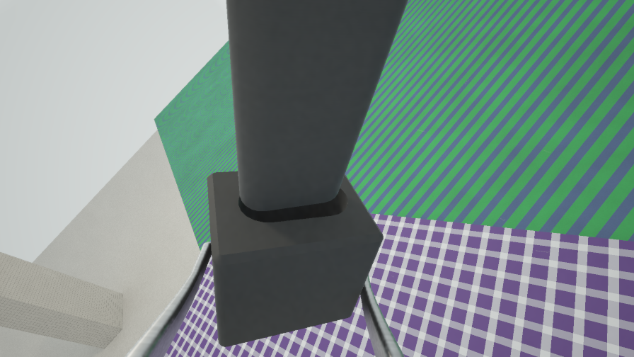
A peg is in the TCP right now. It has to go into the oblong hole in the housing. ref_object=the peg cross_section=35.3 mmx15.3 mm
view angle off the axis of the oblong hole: 50°
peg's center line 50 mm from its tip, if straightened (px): [311, 35]
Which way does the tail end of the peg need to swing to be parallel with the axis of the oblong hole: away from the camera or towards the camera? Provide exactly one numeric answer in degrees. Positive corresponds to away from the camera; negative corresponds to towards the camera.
15
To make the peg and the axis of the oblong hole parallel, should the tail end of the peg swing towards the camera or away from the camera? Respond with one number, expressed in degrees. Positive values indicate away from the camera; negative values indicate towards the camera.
15
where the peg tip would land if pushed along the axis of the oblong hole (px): [289, 198]
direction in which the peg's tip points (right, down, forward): [-0.16, 0.61, 0.78]
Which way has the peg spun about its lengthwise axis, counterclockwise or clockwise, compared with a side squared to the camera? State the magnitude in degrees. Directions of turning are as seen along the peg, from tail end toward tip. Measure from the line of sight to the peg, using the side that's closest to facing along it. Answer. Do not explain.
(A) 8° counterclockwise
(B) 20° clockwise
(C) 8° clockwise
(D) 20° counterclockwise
D
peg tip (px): [291, 188]
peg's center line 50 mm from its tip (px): [311, 56]
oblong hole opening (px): [295, 199]
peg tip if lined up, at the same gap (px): [297, 189]
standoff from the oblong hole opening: 4.6 mm
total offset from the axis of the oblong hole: 2.2 mm
